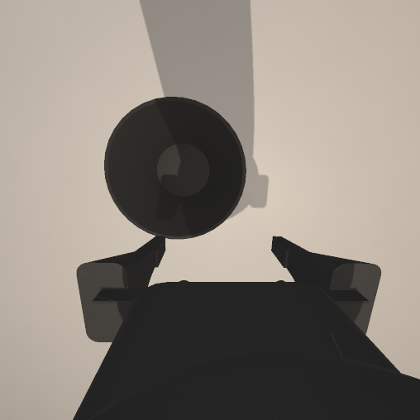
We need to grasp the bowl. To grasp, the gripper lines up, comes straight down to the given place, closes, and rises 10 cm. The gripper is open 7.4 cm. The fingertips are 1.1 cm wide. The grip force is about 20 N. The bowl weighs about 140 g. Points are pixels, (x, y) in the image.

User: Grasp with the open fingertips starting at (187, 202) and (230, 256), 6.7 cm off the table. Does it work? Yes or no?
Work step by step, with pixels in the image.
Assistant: Way in: clear.
Between the pads: nothing. They close 0.7 cm short of it.
Answer: No
